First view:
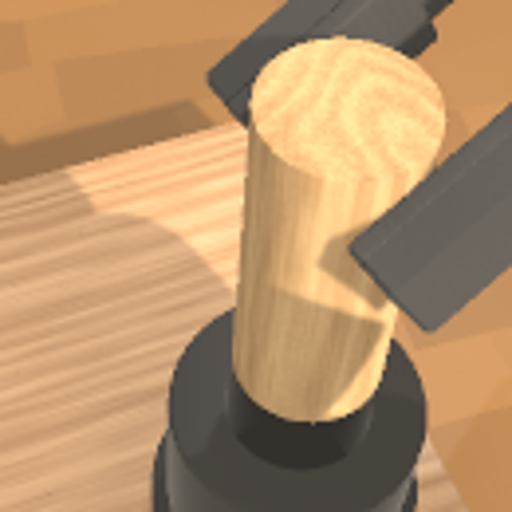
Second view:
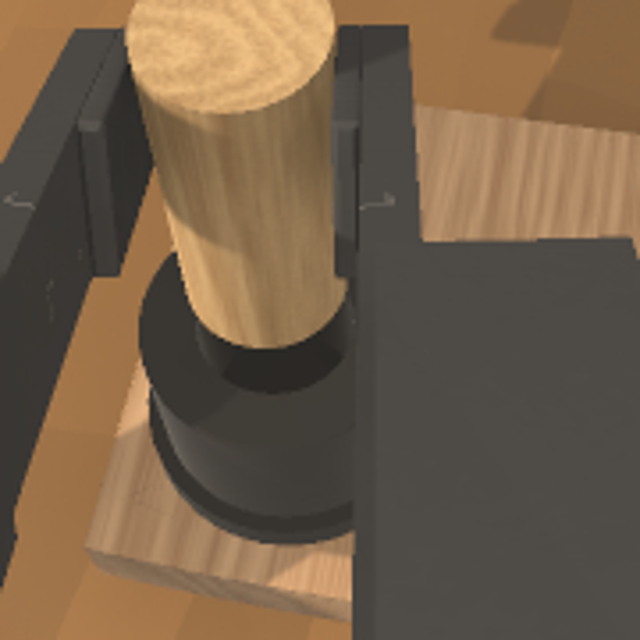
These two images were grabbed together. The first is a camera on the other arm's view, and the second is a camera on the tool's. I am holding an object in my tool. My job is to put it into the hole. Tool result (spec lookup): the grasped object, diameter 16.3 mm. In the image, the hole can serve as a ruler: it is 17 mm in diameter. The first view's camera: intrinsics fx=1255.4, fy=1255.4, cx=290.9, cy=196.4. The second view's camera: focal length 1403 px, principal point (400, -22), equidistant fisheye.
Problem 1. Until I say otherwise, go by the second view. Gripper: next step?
It's lined up and straight, so slide it straight in.
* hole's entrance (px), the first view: (298, 401)
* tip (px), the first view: (307, 354)
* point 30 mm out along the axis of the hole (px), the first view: (325, 246)
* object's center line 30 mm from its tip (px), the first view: (337, 177)
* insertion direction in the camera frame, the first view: [-0.08, 0.62, 0.78]
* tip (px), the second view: (266, 276)
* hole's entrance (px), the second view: (275, 322)
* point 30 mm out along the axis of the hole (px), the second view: (249, 167)
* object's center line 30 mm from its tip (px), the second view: (239, 98)
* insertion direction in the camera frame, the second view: [0.00, 0.66, 0.75]
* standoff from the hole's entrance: 10 mm
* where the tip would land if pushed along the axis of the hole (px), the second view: (274, 323)
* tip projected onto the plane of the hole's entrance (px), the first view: (299, 401)

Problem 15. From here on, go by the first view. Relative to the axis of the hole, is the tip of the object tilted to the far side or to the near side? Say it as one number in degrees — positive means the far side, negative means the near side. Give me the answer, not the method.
0
